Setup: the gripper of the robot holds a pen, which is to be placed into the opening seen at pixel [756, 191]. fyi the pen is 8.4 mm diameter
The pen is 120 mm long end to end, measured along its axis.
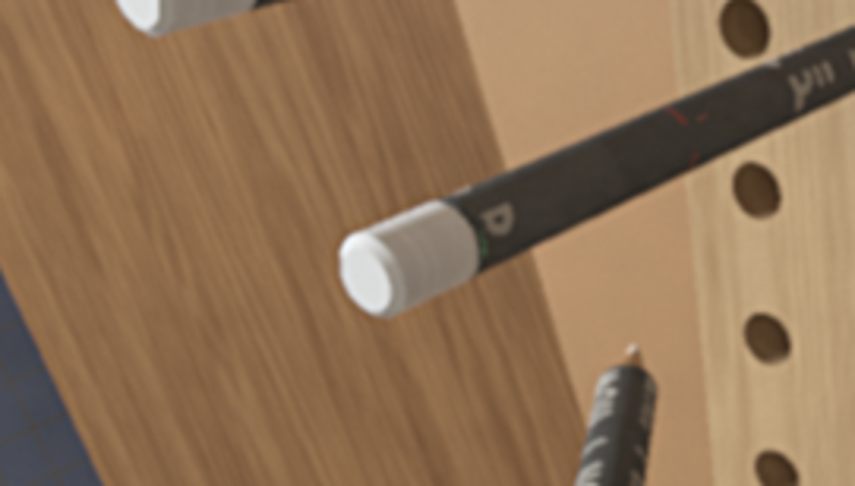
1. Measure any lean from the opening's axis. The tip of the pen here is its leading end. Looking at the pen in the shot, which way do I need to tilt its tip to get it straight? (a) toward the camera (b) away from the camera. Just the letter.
a
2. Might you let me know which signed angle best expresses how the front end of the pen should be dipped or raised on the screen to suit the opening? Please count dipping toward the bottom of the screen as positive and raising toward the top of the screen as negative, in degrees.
+17.5°
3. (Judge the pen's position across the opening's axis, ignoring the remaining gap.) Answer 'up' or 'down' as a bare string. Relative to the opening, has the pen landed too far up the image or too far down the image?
down
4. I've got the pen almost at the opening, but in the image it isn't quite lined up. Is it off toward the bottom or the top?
bottom
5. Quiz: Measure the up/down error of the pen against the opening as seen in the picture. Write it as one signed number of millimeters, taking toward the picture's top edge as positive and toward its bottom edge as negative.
-11.7 mm
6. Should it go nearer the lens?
Yes
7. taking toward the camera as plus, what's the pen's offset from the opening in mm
-9.8 mm
